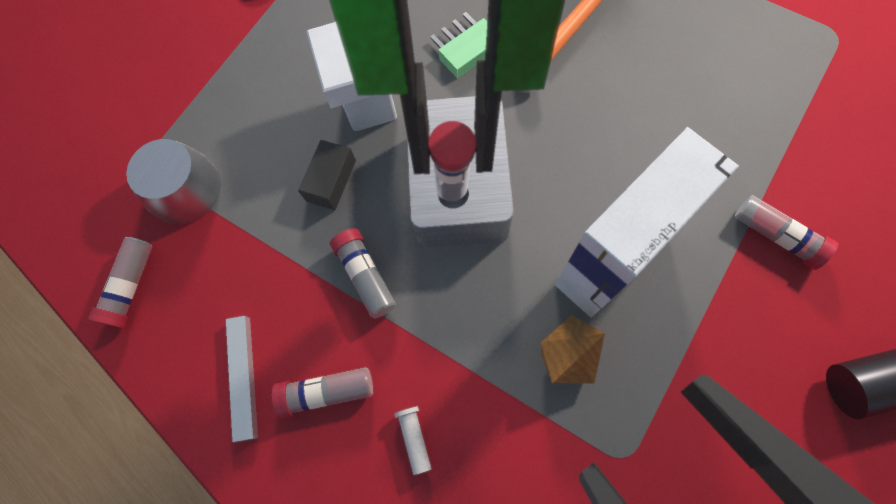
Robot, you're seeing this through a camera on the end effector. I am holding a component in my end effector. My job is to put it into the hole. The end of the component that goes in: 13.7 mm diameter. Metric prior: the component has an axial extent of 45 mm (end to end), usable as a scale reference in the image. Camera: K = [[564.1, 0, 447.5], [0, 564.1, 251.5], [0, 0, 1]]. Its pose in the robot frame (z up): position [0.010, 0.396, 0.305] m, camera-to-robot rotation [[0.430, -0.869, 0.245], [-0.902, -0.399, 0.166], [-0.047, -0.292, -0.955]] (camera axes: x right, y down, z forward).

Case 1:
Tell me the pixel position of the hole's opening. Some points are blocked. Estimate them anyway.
[453, 193]

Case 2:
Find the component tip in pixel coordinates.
[451, 186]

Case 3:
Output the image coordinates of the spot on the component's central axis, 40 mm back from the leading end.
[452, 147]

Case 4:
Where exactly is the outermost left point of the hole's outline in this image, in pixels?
[437, 195]

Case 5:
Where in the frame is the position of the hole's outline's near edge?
[454, 208]

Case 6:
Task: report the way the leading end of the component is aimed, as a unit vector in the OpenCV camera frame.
[0.00, 0.23, 0.97]

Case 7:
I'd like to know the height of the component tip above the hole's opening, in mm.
28.7 mm

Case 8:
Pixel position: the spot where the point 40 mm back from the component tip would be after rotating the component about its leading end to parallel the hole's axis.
[446, 141]

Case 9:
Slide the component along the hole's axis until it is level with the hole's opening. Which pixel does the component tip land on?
[454, 211]

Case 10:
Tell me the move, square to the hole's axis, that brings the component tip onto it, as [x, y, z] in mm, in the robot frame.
[7.8, 4.1, 0.0]

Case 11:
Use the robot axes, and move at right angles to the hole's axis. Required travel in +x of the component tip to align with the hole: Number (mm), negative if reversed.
7.8

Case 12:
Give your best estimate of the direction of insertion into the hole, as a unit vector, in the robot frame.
[0.00, 0.00, -1.00]

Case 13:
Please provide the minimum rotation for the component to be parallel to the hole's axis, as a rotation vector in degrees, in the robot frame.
[-4, 2, 0]

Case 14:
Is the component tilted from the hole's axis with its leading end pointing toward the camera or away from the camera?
Away

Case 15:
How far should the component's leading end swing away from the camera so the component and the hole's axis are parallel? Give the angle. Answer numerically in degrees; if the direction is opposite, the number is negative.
-4

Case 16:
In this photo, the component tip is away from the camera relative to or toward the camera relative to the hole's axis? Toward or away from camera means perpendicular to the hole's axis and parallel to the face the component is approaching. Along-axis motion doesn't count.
Toward

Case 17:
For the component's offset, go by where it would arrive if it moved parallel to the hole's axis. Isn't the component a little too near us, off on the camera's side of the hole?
Yes
